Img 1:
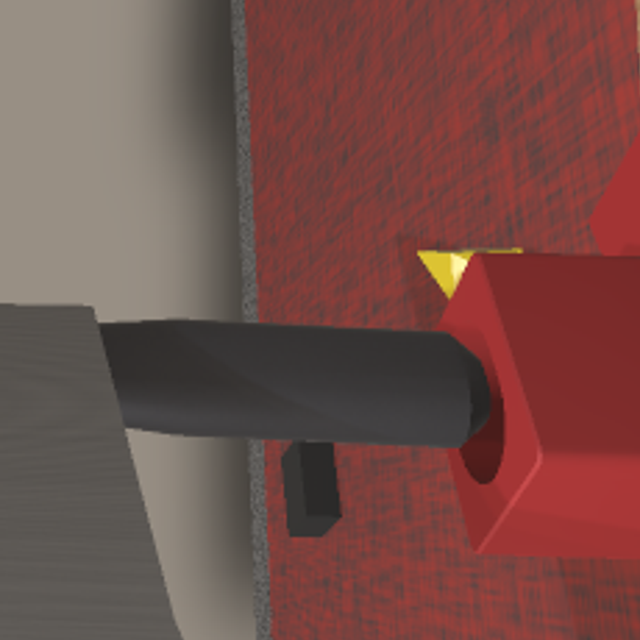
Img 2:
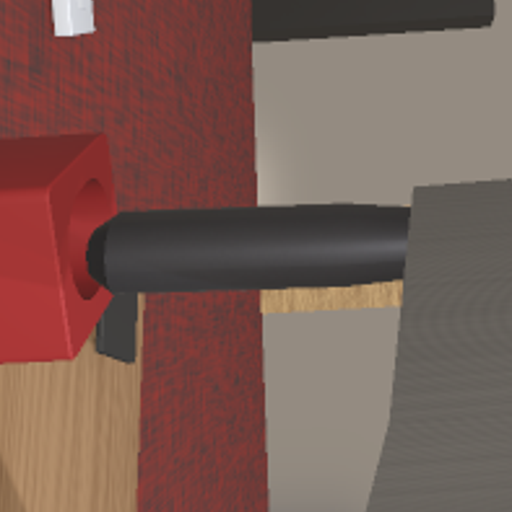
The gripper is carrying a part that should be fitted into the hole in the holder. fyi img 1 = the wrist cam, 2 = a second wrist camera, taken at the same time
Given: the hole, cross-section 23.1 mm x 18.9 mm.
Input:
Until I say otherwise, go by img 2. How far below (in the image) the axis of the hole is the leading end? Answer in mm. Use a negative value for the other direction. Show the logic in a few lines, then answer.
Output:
Leading end at (95, 252), hole at (91, 238)
Gap along the axis ≈ 0.2 mm
Pushed straight in, it lands at (93, 252)
Its miss has a component of 15.0 px down in the image
Scale that way ≈ 5.94 px/mm
Offset = 15.0 / 5.94 = 2.5 mm
=> 2.5
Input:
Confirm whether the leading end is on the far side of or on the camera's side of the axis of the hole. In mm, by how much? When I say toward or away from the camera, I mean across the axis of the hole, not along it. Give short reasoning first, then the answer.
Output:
Img 2: leading end at (95, 252), hole at (91, 238)
Img 1: leading end at (477, 390), hole at (473, 400)
Let g be the gap along the axis, d the offset away from img 2's camera, and s the offset downward in img 2
s ≈ 2.5 mm
In img 2 it looks 0.5 mm out along the axis: 0.95 g + 0.3 d = 0.5
In img 1 it looks -1.4 mm across the axis (down is positive): -0.99 d - 0.17 s = -1.4
Solving: g = 0.2 mm, d = 1.0 mm
=> 1.0 mm to the far side
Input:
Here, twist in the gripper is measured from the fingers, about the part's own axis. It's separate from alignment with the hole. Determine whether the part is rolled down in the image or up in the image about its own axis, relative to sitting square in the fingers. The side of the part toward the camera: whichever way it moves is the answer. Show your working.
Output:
Across its leading end, its midline runs from (92, 232) to (97, 272)
Square in the fingers, that would run from (91, 235) to (98, 269)
So it's rolled about 16° up in the image
=> Up
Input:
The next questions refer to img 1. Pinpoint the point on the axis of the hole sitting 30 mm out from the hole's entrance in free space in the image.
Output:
(264, 394)
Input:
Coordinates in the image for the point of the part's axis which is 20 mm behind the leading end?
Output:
(337, 383)
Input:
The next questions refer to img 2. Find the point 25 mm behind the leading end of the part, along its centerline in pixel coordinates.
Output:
(241, 247)
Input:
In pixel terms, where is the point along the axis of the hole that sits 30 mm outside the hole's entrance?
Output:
(267, 227)
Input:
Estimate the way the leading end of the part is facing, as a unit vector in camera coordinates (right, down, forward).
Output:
[-1.00, 0.04, 0.04]
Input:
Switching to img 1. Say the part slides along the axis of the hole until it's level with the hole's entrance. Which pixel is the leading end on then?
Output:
(479, 390)
